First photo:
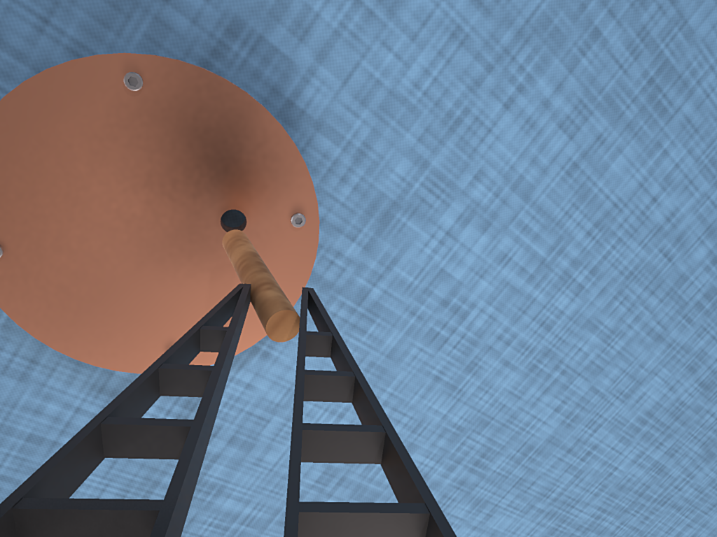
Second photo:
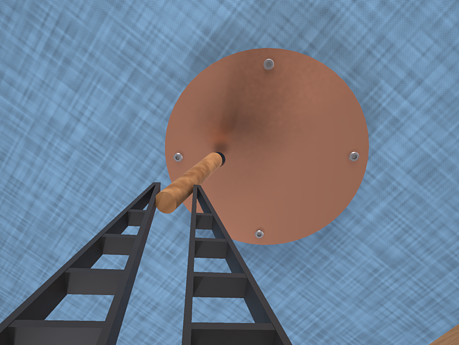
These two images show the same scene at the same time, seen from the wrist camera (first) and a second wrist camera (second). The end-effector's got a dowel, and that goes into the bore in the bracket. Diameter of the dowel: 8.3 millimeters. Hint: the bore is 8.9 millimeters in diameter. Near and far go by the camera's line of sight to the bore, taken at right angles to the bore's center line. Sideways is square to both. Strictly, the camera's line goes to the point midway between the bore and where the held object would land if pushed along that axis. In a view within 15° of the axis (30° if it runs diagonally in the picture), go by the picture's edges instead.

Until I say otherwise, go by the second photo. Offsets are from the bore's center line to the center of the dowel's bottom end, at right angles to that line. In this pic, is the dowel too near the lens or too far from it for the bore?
Too near

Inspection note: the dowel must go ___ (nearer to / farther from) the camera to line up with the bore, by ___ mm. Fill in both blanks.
Farther from, 2.8 mm

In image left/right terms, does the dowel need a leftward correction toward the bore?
No

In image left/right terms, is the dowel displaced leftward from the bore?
Yes

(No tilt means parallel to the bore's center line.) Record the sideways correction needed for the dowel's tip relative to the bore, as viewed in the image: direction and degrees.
Left, 8.8°

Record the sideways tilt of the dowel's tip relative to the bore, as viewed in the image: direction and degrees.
Right, 8.8°
